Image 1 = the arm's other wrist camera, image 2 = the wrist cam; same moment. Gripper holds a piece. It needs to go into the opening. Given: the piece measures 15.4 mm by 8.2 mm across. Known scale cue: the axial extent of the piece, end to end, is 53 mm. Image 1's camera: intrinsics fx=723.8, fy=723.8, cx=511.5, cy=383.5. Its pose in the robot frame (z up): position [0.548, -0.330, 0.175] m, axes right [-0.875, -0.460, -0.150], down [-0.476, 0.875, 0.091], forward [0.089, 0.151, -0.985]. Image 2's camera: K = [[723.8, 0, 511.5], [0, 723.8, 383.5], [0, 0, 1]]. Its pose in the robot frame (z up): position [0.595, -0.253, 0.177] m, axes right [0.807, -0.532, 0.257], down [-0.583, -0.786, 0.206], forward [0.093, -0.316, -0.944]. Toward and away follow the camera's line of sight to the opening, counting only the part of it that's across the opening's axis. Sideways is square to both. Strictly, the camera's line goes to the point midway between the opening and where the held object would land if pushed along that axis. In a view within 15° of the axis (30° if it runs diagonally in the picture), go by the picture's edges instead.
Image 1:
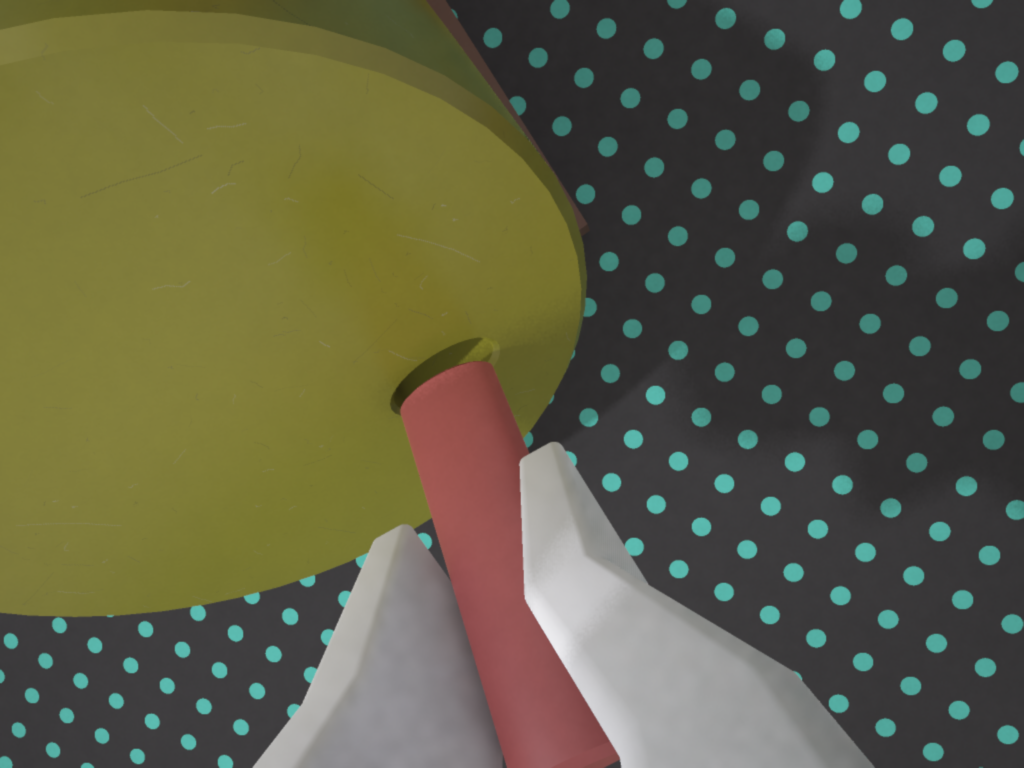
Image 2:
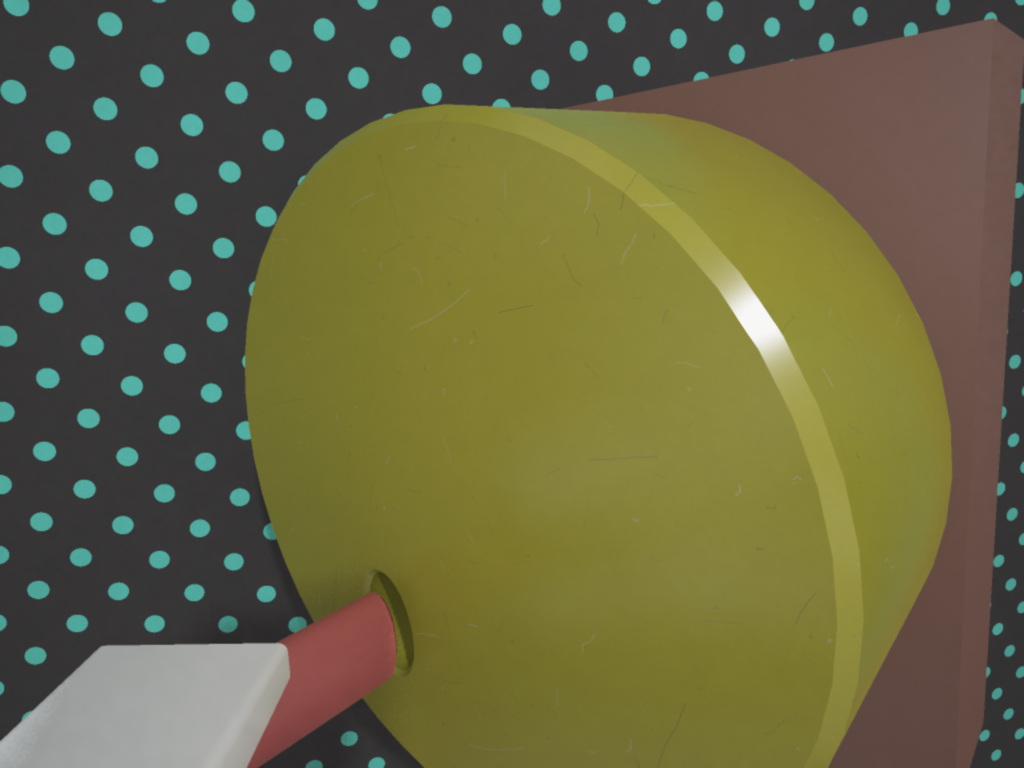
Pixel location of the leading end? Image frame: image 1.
[444, 385]

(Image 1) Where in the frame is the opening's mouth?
[445, 378]

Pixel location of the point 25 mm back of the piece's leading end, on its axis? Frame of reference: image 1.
[497, 533]

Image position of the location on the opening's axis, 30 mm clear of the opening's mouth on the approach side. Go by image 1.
[523, 550]

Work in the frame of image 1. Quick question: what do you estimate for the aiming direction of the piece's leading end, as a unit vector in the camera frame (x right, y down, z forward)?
[-0.32, -0.75, 0.58]

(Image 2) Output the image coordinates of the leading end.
[383, 634]

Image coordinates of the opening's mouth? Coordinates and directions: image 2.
[387, 623]

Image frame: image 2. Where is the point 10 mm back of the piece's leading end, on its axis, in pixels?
[331, 665]

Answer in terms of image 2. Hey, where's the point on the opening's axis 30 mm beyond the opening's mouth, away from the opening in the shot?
[212, 735]

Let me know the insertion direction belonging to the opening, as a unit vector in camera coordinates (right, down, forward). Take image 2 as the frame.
[0.65, -0.25, 0.72]

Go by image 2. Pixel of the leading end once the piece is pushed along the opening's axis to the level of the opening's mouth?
[394, 627]

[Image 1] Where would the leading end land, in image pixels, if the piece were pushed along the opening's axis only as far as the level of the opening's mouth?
[439, 373]

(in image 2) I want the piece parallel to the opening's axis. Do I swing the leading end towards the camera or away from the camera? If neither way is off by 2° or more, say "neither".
Towards

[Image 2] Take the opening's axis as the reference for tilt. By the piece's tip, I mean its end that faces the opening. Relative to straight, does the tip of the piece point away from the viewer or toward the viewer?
away

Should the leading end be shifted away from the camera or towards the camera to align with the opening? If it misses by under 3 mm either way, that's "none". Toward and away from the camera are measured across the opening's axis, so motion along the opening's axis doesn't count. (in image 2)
none

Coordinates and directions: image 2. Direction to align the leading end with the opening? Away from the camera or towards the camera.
Away

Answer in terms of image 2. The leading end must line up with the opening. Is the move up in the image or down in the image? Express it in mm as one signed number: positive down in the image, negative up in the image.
-1.0

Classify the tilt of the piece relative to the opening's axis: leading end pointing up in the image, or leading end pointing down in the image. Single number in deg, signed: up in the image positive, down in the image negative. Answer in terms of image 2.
-1

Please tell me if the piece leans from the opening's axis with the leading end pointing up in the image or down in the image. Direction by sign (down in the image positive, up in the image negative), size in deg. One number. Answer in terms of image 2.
1

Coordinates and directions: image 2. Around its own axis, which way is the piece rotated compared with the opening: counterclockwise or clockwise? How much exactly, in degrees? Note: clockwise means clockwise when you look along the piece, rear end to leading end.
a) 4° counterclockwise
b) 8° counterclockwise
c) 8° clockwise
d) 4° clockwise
d

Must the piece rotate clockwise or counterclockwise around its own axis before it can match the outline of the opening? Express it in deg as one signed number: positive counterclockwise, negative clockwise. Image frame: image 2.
4

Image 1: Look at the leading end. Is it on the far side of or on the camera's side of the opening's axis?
Camera's side
